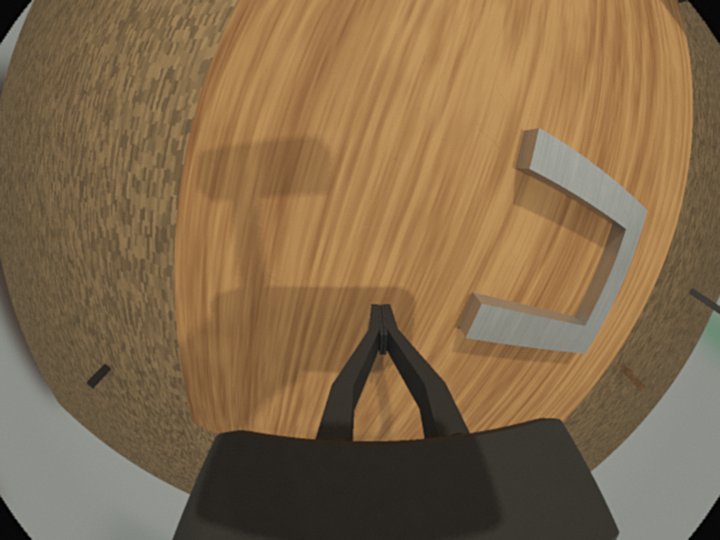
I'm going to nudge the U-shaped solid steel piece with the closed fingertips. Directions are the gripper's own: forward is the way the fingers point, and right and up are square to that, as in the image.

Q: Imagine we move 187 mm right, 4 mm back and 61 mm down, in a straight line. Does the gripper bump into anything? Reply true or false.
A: true

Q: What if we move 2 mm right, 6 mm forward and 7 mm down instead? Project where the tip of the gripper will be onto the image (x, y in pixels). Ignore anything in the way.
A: [382, 317]

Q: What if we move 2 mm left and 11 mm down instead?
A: [377, 328]
